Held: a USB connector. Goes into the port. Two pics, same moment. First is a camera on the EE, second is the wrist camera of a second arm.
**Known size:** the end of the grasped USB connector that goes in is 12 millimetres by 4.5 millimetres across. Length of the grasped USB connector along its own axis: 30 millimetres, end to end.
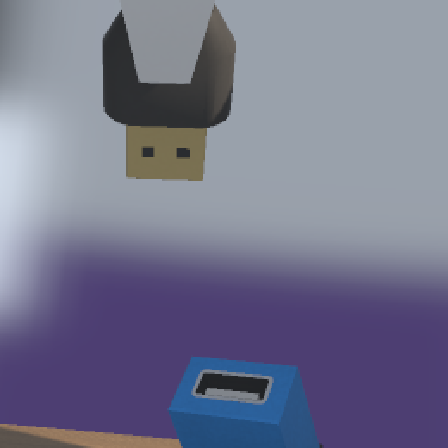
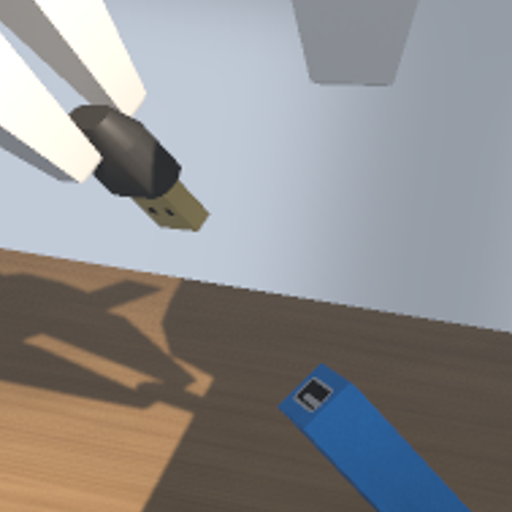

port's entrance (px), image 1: [232, 386]
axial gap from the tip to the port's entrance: 42.0 mm
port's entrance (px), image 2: [312, 394]
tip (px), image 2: [185, 221]
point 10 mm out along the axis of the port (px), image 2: [279, 358]

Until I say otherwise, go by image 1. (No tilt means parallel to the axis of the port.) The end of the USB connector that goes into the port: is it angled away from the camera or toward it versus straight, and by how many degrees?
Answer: Away from the camera, 12°

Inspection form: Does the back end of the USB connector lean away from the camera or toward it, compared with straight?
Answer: The back end leans 12° toward the camera.

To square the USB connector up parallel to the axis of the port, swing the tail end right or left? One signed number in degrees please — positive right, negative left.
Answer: -15

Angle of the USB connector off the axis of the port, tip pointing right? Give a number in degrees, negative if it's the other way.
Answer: -15
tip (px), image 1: [164, 171]

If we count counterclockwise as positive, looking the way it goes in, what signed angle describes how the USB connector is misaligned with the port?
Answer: 20°

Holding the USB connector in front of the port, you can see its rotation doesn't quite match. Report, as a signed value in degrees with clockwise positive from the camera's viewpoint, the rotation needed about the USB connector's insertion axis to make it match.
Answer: +20 degrees
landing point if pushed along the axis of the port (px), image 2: [327, 374]
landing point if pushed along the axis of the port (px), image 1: [227, 364]
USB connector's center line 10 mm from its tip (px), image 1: [166, 120]

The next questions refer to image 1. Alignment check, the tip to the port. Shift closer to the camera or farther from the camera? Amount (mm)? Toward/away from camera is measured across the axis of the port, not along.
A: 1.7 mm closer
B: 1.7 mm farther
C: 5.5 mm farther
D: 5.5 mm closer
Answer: D

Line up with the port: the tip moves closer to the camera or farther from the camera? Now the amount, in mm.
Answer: 5.5 mm closer
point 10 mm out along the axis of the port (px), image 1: [218, 344]
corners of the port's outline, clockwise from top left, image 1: [203, 372], [269, 379], [262, 401], [194, 393]

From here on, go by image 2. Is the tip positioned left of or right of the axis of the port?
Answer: right

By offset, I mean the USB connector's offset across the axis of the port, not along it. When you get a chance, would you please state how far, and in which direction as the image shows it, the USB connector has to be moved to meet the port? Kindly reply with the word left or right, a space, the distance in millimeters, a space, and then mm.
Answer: left 4.7 mm
